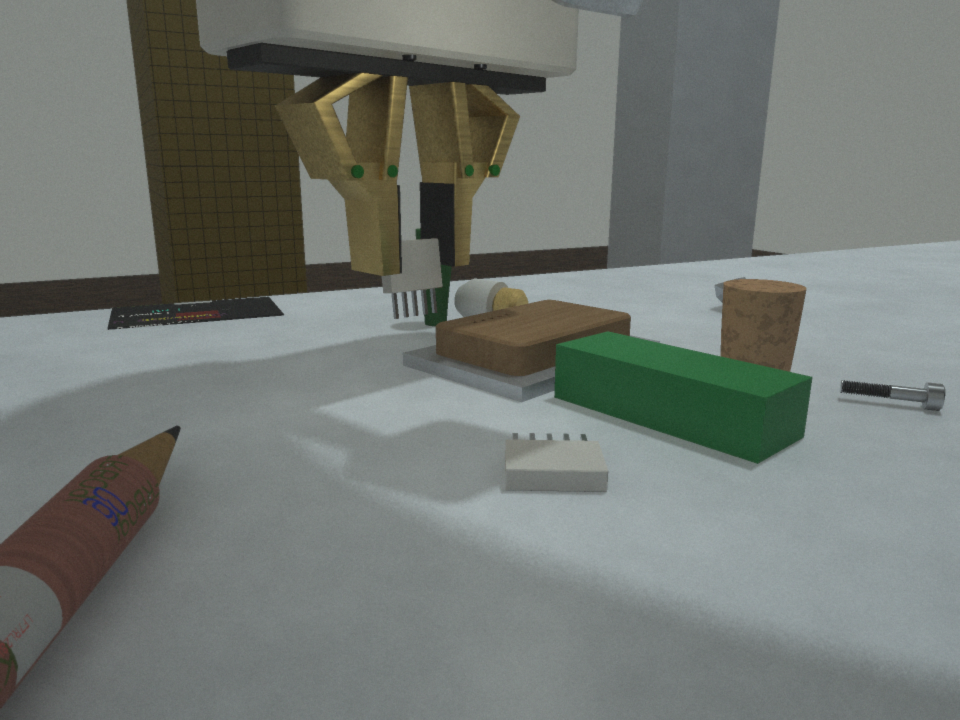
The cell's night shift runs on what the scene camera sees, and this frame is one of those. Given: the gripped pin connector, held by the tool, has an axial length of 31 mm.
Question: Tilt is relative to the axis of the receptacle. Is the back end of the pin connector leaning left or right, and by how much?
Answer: Left, 5°
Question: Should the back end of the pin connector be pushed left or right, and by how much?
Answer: Right, 5°
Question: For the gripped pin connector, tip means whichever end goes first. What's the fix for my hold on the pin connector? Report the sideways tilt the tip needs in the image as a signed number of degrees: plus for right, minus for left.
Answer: -5°
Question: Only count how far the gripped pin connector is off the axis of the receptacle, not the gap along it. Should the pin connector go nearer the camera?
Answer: No
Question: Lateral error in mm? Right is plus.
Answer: -32 mm
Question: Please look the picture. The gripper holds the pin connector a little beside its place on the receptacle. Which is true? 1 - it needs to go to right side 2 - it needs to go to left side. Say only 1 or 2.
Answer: 1
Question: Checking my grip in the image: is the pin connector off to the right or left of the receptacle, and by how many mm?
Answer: Left, 32 mm
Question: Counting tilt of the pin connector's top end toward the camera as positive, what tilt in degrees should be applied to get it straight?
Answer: 8°
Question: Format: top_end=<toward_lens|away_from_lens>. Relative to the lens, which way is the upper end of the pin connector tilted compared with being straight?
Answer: top_end=away_from_lens
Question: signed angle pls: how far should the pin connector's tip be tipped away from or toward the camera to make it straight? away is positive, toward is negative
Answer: +8°
